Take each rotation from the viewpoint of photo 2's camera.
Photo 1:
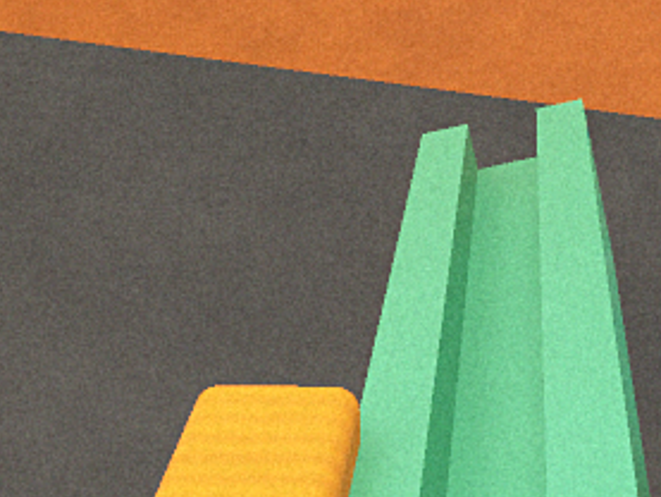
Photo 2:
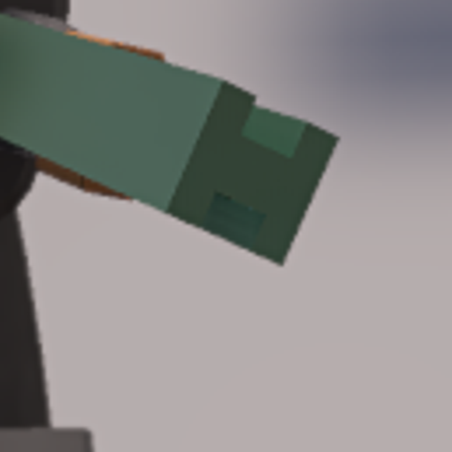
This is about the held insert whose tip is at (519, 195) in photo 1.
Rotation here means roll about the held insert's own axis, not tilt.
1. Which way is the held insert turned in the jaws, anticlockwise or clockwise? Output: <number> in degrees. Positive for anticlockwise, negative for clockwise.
-12.6
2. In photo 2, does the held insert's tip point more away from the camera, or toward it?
toward
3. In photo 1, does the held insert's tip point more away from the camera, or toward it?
away
